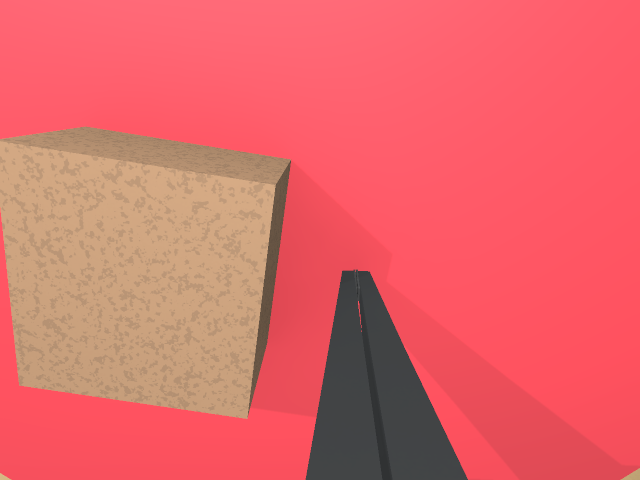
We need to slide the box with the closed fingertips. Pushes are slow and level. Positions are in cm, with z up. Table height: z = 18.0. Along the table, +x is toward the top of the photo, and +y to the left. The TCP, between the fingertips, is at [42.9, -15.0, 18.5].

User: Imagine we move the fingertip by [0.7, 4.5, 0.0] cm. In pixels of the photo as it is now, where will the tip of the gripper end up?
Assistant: [236, 257]

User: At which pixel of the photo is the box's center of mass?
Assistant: [162, 266]

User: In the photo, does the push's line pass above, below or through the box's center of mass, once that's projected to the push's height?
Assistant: Through it

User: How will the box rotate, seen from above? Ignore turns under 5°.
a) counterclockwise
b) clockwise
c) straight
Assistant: c
